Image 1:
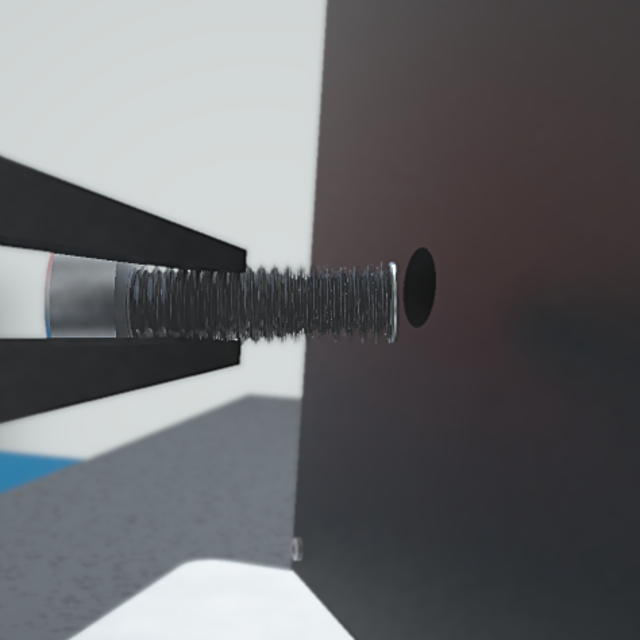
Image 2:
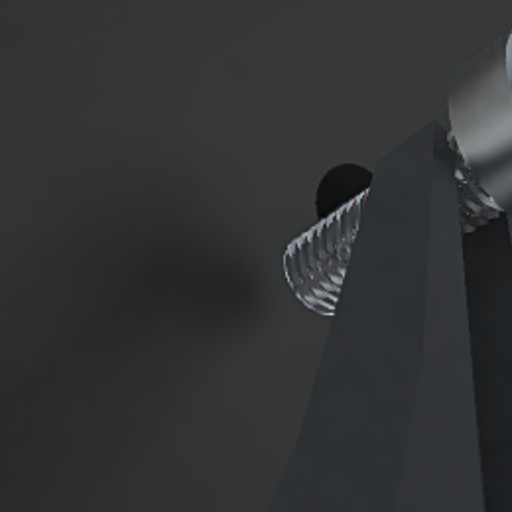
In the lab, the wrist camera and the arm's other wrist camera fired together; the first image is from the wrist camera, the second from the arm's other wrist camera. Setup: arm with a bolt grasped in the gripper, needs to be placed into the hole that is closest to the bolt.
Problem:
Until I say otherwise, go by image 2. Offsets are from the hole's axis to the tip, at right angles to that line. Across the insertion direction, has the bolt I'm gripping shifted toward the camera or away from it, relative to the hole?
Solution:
It has shifted toward the camera.
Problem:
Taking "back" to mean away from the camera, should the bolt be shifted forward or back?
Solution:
back
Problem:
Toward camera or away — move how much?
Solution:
14.6 mm away from the camera.
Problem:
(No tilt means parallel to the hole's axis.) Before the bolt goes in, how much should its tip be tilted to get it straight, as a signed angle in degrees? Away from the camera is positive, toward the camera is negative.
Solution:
+13°
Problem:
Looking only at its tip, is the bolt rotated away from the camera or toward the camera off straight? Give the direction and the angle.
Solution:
Toward the camera, 13°
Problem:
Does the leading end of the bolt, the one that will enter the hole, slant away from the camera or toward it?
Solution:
toward
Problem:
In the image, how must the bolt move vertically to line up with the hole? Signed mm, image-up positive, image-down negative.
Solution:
+6.9 mm
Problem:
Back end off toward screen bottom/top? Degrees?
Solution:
Toward screen top, 14°
